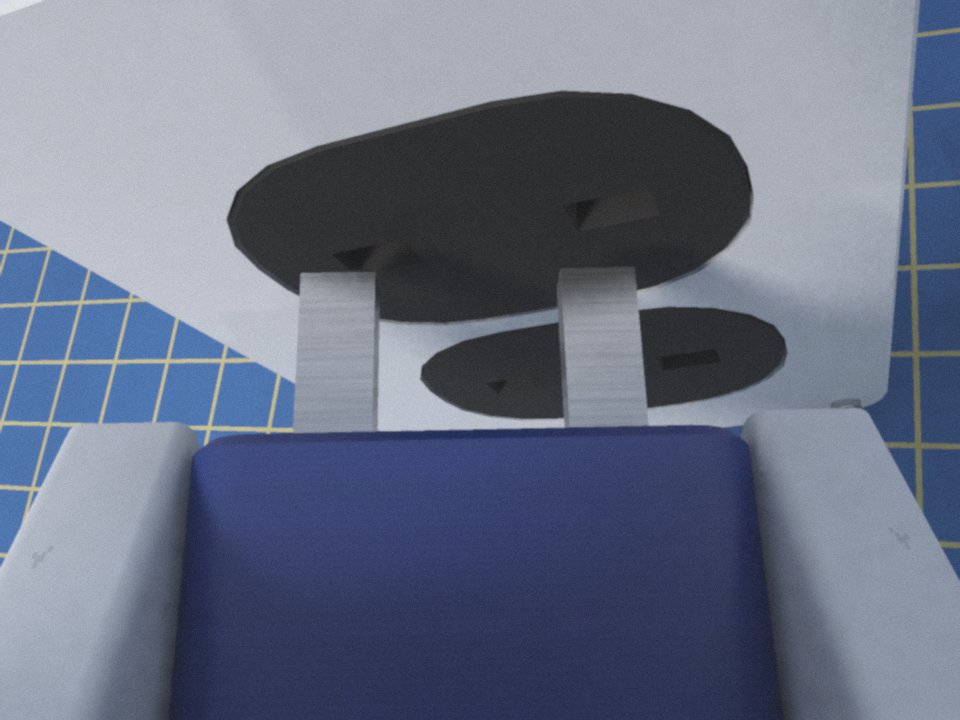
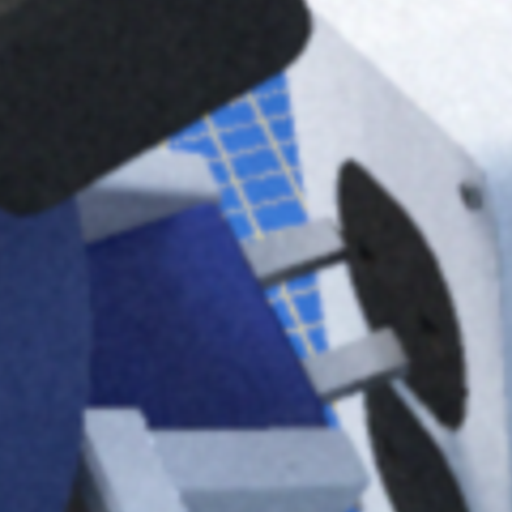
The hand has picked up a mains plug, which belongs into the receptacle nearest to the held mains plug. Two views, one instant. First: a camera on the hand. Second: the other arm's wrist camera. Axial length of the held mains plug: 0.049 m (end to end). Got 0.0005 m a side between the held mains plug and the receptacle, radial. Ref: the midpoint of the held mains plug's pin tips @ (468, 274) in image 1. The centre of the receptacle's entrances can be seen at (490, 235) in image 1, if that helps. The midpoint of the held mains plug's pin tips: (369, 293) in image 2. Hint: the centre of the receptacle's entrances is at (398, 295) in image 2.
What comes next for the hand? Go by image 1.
Roll the mains plug 21° anticlockwise, as seen from its tail end. Move the mains plug 2.0 mm to the right. Then slide it straight in.
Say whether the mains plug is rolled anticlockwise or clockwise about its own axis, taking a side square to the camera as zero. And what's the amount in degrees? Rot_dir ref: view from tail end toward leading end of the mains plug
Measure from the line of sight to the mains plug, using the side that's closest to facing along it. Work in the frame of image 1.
0°
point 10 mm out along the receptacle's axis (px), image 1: (493, 340)
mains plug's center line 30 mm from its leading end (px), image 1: (475, 632)
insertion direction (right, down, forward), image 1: [-0.02, -0.94, 0.35]
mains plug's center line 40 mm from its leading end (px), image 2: (116, 383)
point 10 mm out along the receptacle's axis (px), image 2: (337, 317)
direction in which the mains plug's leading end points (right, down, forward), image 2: [0.91, -0.36, 0.21]
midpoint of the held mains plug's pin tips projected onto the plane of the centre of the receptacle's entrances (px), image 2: (392, 285)
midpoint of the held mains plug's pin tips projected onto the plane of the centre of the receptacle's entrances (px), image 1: (467, 235)
